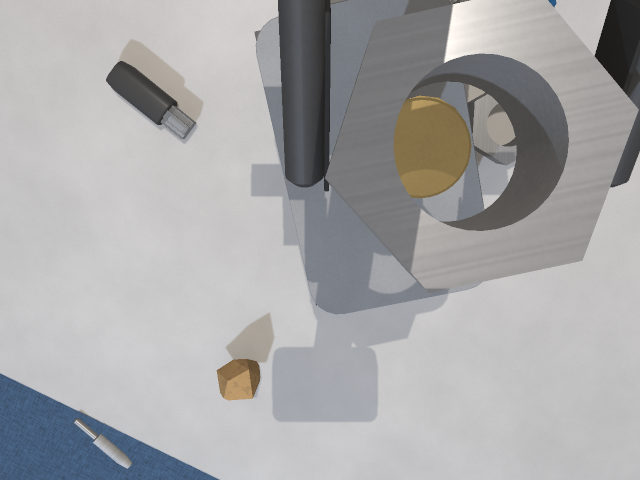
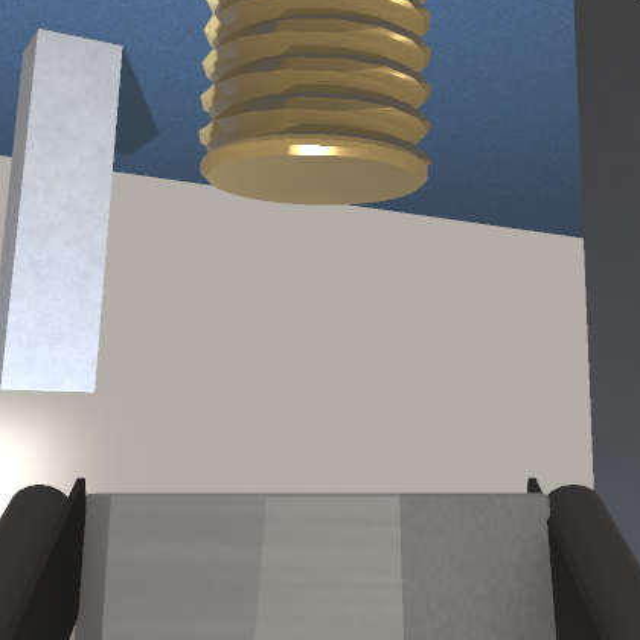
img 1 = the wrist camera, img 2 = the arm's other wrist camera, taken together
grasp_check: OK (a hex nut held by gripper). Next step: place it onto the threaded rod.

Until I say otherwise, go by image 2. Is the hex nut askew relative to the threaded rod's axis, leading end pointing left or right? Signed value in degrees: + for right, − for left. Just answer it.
-2
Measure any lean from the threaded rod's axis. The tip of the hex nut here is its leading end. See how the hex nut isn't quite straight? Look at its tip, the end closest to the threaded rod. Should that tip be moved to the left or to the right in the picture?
Right
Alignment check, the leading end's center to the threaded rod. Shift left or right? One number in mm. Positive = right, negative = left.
0
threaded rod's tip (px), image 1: (421, 148)
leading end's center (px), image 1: (447, 152)
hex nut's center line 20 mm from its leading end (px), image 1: (480, 143)
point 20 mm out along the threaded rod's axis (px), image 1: (437, 151)
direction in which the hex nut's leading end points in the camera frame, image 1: [0.00, -0.10, 1.00]
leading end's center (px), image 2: (304, 493)
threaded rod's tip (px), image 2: (313, 182)
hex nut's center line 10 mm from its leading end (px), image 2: (304, 610)
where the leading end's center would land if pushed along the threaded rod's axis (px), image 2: (313, 182)
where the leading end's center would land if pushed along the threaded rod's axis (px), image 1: (421, 148)
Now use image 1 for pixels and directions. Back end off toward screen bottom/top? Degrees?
Toward screen top, 5°
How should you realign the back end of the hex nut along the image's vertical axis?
Tilt it down
